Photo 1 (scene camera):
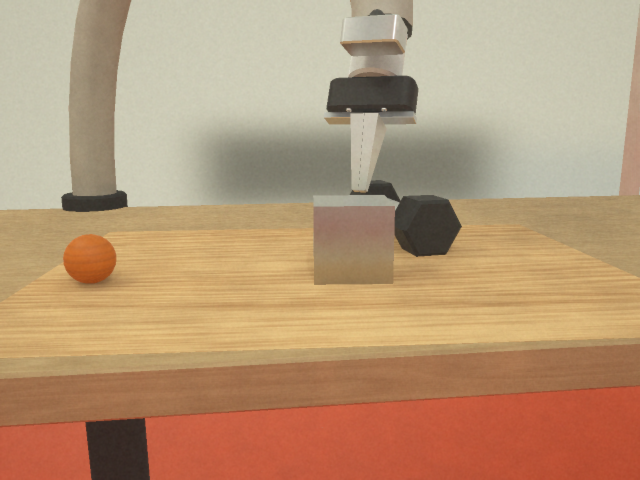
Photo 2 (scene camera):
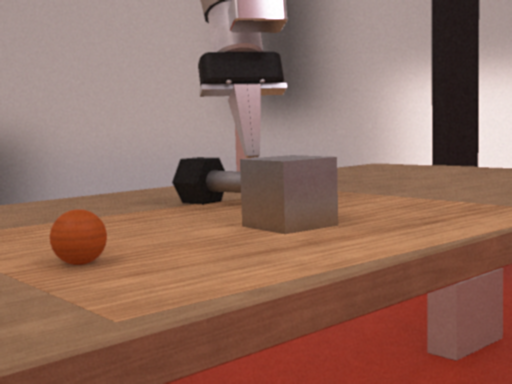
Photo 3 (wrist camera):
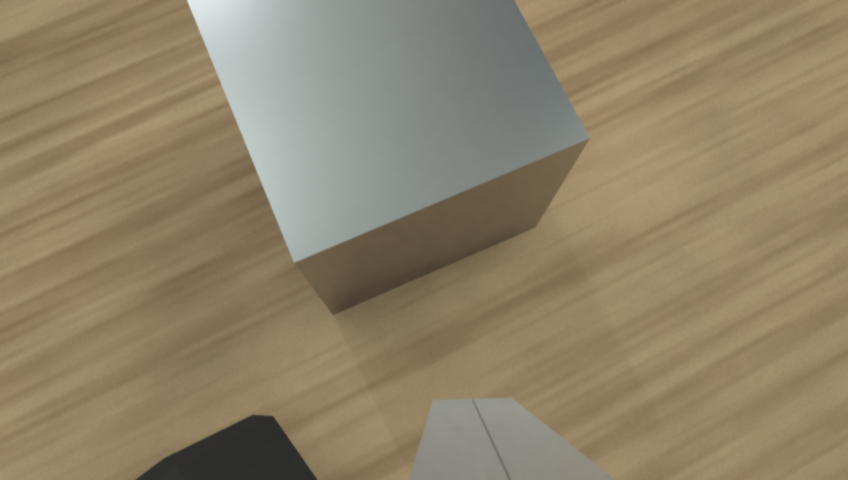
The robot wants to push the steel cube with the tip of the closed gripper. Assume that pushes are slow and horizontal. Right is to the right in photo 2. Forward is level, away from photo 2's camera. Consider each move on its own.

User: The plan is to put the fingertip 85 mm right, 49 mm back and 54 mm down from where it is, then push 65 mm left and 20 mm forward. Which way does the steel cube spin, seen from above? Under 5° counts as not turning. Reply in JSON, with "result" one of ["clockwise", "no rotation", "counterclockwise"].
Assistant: {"result": "counterclockwise"}

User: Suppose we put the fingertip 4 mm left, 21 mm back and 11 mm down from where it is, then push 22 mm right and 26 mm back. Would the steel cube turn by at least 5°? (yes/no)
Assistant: no

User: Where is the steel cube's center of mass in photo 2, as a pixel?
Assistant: (288, 192)

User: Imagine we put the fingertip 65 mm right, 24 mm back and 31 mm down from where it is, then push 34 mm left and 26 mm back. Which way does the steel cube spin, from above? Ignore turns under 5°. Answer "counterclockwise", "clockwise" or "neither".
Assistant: counterclockwise

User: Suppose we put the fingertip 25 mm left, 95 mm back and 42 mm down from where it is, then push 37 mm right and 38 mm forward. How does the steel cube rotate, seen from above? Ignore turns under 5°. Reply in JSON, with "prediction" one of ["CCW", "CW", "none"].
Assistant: {"prediction": "CW"}

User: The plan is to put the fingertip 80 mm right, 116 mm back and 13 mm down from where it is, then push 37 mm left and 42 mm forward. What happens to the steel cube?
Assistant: It slides along with almost no turn.
